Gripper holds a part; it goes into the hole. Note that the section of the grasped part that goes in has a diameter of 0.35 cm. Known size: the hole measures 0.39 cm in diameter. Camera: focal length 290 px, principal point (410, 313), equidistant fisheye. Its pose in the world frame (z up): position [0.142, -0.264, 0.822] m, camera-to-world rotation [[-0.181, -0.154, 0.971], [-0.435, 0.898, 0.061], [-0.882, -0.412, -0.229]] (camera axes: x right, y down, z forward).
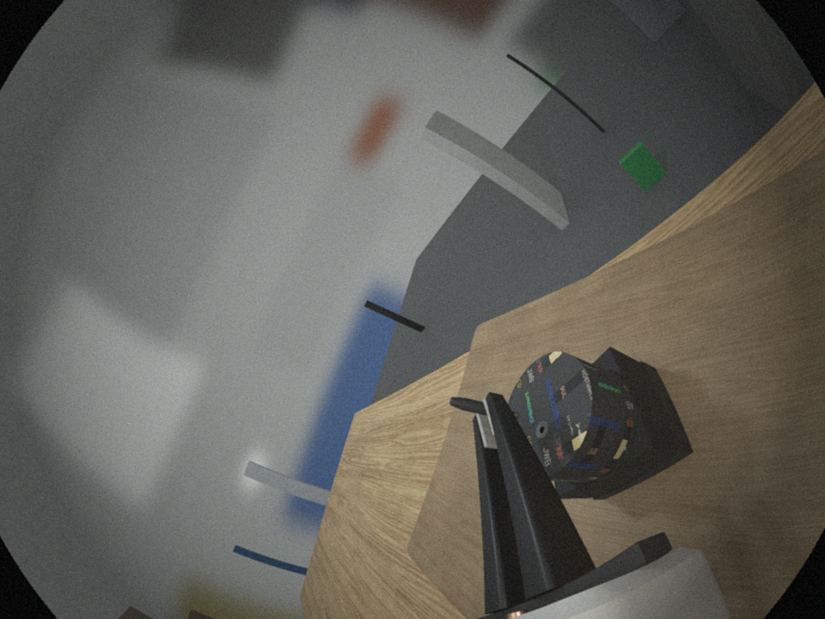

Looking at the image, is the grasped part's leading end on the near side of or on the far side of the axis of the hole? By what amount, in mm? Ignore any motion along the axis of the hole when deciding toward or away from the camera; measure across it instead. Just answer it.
7.8 mm to the far side
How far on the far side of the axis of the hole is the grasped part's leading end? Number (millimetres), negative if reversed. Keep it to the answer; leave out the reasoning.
7.8
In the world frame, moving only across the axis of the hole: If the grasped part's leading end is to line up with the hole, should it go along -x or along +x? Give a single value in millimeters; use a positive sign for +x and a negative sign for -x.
-8.9
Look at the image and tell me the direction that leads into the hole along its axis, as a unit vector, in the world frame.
[-0.05, -0.08, -1.00]
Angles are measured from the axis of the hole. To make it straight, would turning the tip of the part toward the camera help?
No
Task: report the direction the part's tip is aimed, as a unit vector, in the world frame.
[-0.12, -0.15, -0.98]
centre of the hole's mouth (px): (541, 429)
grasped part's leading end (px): (518, 415)
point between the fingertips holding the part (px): (486, 406)
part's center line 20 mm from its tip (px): (486, 409)
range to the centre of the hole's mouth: 16.4 cm
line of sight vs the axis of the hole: 48°
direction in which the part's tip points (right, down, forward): [0.95, 0.29, 0.10]
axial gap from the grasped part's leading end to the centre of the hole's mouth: 12.2 mm
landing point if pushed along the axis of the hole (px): (535, 419)
